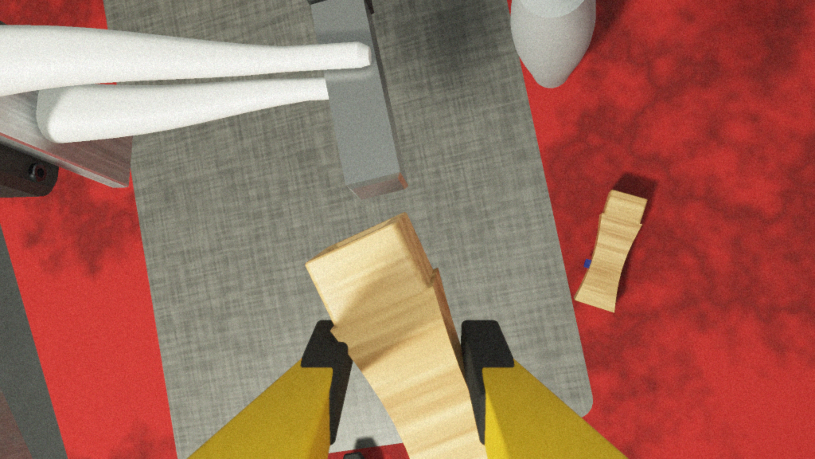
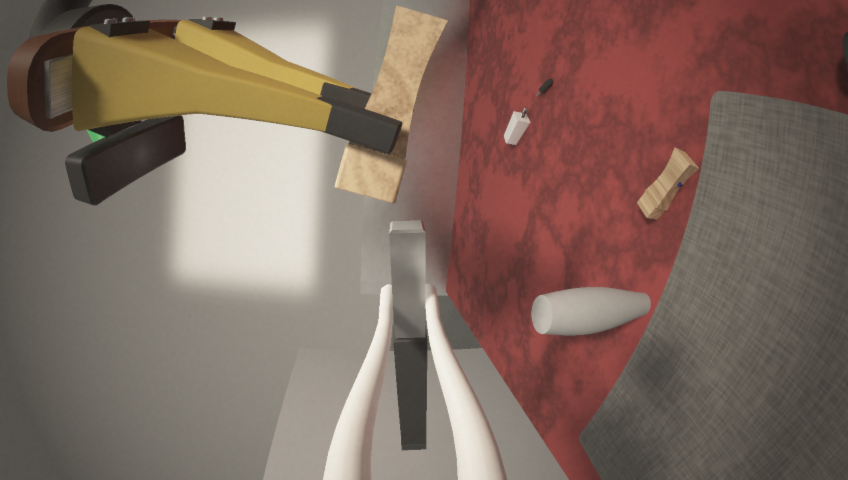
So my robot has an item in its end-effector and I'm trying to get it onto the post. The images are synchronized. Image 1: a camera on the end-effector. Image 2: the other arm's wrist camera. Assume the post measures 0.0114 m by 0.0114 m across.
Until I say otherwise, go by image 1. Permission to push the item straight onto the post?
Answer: Not yet. Swing the item's tail end 14.0 degrees to the left and 15.4 degrees nearer to the camera, pivoting on its leading end. Roll it 3.3 degrees clockwise, as seen from its tail end. Move the item 5.8 mm to the right and 11.8 mm further from the camera. Then guide it straight on.
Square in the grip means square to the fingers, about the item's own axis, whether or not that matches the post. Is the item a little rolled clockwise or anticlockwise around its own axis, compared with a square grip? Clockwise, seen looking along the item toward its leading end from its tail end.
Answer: Anticlockwise
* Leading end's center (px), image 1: (358, 235)
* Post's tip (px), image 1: (378, 189)
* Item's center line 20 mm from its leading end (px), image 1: (403, 331)
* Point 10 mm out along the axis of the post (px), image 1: (388, 235)
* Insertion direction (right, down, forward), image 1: [-0.20, -0.96, 0.20]
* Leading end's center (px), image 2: (365, 194)
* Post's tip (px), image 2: (407, 225)
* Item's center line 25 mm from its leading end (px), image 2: (387, 118)
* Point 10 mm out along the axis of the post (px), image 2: (406, 195)
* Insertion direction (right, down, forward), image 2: [0.01, 0.94, 0.34]
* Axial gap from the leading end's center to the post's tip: 11.3 mm
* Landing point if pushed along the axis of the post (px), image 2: (367, 229)
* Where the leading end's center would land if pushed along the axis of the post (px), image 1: (346, 178)
